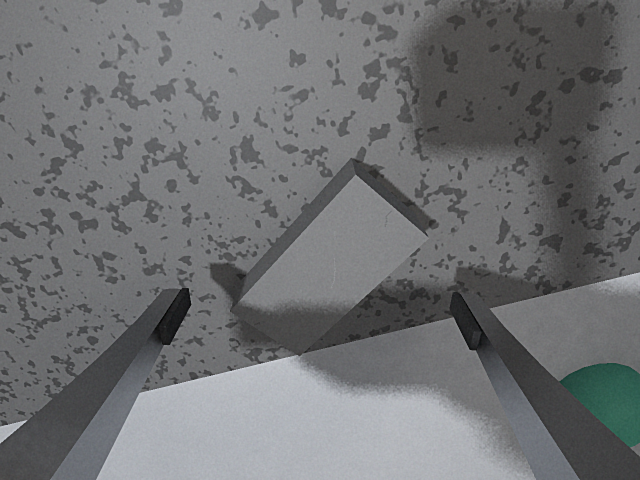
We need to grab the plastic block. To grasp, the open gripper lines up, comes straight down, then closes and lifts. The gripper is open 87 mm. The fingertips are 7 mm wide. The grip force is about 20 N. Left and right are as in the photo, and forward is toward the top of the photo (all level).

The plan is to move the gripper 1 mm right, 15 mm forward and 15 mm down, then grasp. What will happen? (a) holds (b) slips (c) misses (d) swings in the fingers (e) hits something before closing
a

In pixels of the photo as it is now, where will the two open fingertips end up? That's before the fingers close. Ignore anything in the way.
[201, 237] and [447, 241]

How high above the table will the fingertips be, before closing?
9 mm

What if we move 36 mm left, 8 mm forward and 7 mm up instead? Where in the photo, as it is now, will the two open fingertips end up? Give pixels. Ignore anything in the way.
[65, 287] and [345, 291]

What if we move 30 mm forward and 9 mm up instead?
[163, 223] and [477, 228]

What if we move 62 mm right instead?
[374, 296] and [636, 301]
